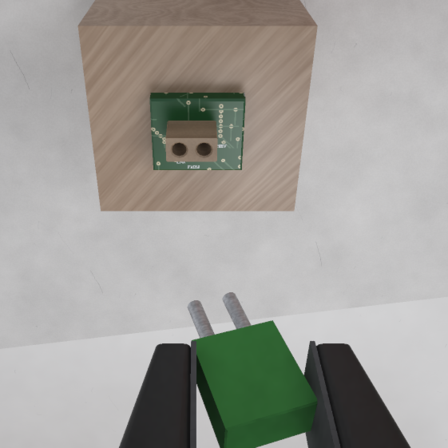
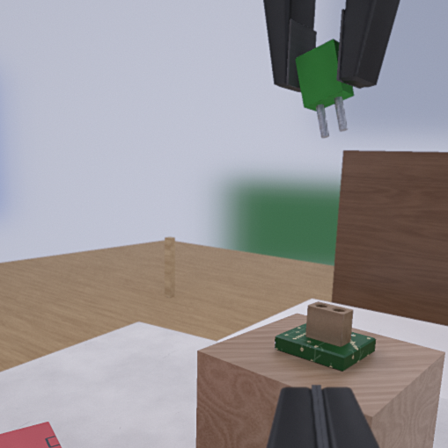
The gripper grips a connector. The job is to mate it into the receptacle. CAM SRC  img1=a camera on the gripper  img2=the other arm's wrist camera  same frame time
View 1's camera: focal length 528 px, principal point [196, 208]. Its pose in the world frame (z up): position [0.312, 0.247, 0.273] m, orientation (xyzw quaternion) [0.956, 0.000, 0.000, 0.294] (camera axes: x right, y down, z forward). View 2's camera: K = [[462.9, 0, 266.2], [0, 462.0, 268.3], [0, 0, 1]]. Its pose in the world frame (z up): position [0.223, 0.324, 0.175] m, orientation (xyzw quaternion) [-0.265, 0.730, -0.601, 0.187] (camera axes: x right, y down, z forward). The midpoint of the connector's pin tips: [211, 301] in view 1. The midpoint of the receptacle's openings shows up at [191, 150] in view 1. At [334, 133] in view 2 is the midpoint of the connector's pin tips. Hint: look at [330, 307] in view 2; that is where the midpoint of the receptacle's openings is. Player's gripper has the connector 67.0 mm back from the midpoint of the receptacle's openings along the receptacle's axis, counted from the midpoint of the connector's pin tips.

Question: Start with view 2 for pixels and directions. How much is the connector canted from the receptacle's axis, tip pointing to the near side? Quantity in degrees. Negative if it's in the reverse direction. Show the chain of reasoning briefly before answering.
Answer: If it were straight, the connector would be seen about 95° from end-on
It's seen about 105° from end-on
Its rear end leans 105 - 95 = 10° to the far side, so its tip points to the near side
Final answer: +10

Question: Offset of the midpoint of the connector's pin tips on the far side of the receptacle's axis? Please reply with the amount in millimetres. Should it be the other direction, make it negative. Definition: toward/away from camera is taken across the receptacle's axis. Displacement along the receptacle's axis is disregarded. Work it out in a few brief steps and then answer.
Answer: View 2: tip at [334, 133], receptacle at [330, 307]
View 1: tip at [211, 301], receptacle at [191, 150]
Let g be the gap along the axis, d the offset away from view 2's camera, and s the offset to the right in view 2
s ≈ -3.4 mm
In view 2 it looks 65.4 mm out along the axis: 0.96 g + 0.28 d = 65.4
In view 1 it looks 32.8 mm out along the axis: 0.47 g + 0.76 d + 0.45 s = 32.8
Solving: g = 67.0 mm, d = 3.7 mm
Final answer: +3.7

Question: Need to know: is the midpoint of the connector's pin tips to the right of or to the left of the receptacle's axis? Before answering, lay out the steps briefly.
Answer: Tip at [334, 133], receptacle at [330, 307]
Gap along the axis ≈ 67.0 mm
Pushed straight in, it lands at [321, 304]
Its miss has a component of 8.6 px left
Scale that way ≈ 2.51 px/mm
Offset = 8.6 / 2.51 = 3.4 mm
Final answer: left

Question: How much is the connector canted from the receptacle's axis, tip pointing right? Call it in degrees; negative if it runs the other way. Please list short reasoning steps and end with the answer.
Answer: Tip at [334, 133]
30 mm back along its center line: [320, 55]
If it were straight, that would be at [340, 48]
The difference has a component of 19.7 px left
At about 2.72 px/mm, that's 19.7 / 2.72 = 7.2 mm
Its rear end leans asin(7.2 / 30) = 14° that way, so its tip points right
Final answer: +14
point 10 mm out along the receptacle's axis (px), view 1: [191, 165]
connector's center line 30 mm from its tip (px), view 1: [267, 422]
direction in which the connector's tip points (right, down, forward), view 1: [-0.30, -0.57, 0.76]
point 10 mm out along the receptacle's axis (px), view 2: [332, 283]
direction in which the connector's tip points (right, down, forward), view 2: [0.17, 0.99, -0.01]
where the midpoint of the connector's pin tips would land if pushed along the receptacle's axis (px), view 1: [206, 154]

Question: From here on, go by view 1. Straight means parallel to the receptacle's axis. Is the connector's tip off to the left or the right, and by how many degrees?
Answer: The left, 18°

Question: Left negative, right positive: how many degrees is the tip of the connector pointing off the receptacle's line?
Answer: -18°

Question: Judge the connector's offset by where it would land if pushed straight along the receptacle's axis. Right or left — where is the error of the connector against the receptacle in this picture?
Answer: Right

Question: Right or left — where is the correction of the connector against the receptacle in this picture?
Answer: Left
